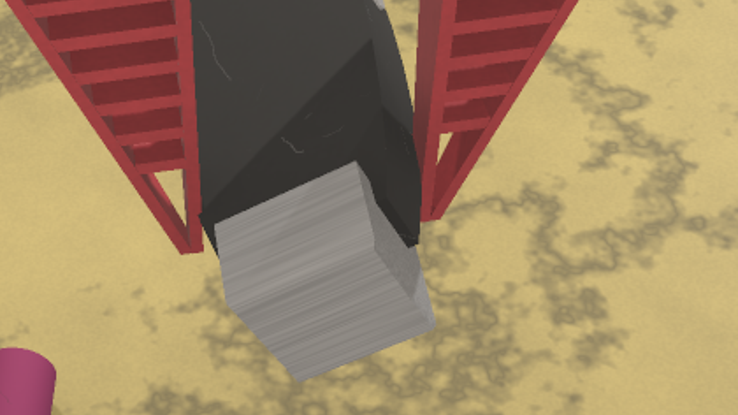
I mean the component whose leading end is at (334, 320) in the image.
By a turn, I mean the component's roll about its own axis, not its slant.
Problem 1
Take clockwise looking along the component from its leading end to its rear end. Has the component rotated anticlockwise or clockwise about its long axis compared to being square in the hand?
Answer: Anticlockwise
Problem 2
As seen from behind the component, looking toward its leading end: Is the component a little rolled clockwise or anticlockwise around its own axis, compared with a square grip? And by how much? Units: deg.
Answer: 27 degrees clockwise
